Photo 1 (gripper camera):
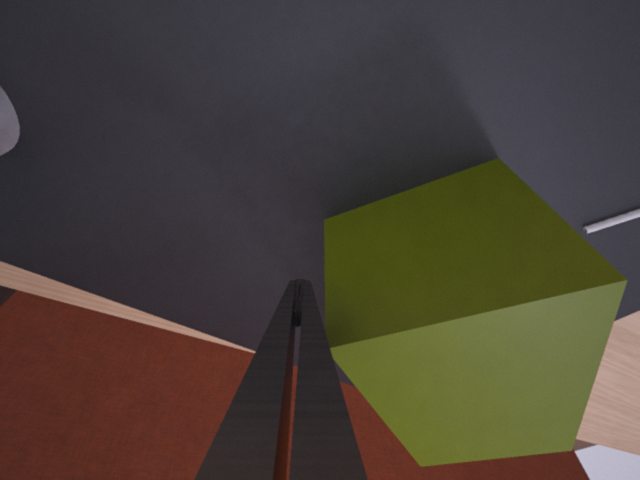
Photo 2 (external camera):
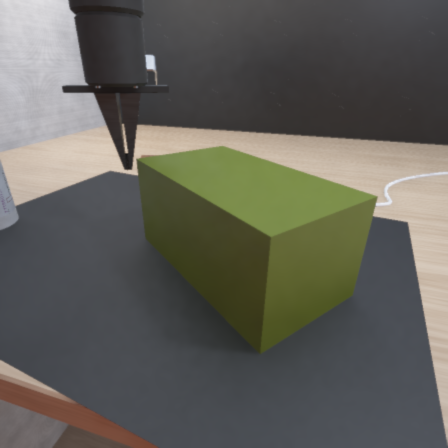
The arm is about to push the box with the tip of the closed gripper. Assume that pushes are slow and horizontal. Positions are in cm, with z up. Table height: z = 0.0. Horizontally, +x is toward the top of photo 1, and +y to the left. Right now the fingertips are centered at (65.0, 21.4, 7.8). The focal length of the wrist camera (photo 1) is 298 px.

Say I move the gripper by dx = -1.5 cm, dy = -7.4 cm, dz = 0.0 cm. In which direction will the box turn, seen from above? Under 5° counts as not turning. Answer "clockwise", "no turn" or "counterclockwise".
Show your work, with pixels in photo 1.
The push goes from (300, 286) to (463, 308).
In photo 1, it goes mostly right.
The center of mass is at (452, 339). Projected to the push's height, it's at (469, 383).
The push's line passes above the center of mass.
Pushing right, above the center of mass, turns it clockwise.
Answer: clockwise

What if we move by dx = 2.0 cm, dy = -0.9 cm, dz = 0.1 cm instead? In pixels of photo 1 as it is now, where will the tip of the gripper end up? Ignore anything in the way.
(323, 253)

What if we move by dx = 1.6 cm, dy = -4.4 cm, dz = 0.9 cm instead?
(416, 277)
